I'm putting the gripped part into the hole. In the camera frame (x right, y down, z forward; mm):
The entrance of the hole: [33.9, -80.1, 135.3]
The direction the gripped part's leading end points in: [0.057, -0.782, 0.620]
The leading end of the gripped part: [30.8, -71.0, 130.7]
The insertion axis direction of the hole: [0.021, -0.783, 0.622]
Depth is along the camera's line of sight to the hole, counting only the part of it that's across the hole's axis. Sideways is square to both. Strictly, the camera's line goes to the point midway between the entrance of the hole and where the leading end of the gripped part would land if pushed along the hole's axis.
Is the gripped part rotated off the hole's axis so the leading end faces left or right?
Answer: Right
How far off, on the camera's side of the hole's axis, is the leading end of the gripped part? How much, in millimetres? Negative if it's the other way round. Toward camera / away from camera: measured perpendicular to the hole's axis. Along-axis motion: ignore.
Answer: -0.5
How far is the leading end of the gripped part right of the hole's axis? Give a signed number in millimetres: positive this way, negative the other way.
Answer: -3.5
